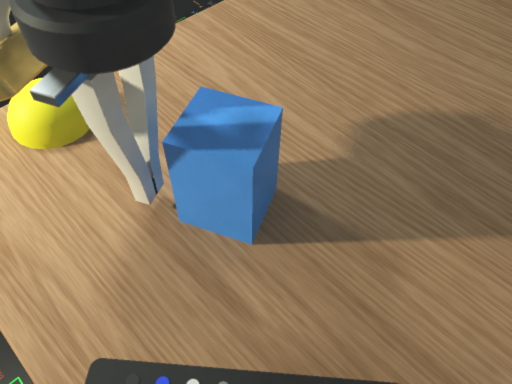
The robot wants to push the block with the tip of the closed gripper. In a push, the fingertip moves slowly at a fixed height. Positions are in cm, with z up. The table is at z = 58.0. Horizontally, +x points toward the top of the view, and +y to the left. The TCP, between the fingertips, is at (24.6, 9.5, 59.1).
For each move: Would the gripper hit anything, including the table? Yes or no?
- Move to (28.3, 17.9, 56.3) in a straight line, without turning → Yes
